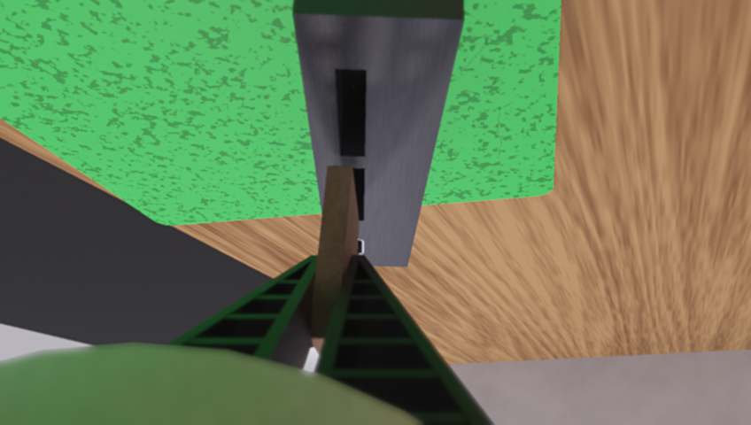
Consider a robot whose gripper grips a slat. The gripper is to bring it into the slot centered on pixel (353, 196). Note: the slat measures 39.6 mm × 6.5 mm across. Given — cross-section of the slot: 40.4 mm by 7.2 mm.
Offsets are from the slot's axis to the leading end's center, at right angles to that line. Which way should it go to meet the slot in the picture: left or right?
Right
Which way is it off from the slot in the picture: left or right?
Left
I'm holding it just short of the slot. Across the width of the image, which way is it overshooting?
To the left.
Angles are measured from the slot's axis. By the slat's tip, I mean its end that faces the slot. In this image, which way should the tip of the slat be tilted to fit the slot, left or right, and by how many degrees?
Left, 2.4 degrees
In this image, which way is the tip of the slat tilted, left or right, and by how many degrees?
Right, 2.4 degrees
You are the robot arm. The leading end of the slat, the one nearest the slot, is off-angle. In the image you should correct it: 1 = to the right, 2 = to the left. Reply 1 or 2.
2
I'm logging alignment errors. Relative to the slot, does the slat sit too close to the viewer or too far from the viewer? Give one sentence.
It sits too close to the viewer.
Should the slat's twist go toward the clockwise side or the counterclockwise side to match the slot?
clockwise
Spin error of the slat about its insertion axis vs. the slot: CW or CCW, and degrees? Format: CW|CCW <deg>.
CCW 2.6
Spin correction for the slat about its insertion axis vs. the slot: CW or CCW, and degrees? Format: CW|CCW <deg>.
CW 2.6
